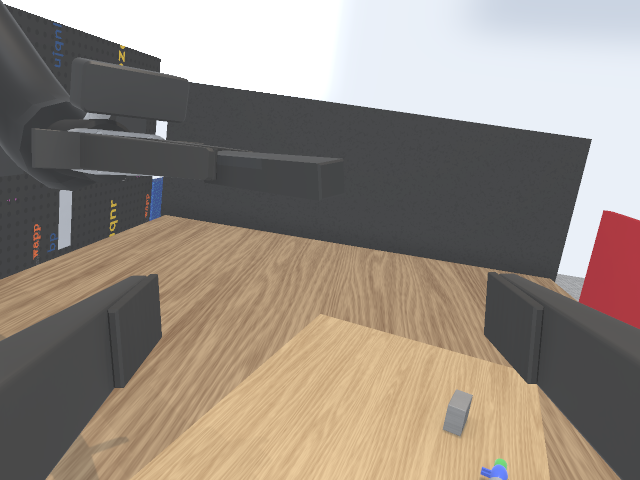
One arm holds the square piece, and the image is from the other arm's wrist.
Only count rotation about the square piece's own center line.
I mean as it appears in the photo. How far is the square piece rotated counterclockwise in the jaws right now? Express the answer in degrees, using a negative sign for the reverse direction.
+10
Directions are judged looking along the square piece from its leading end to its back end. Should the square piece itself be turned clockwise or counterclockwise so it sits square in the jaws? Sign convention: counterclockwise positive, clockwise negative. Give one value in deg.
-10
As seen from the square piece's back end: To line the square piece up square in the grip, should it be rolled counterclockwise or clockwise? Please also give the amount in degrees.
10 degrees counterclockwise
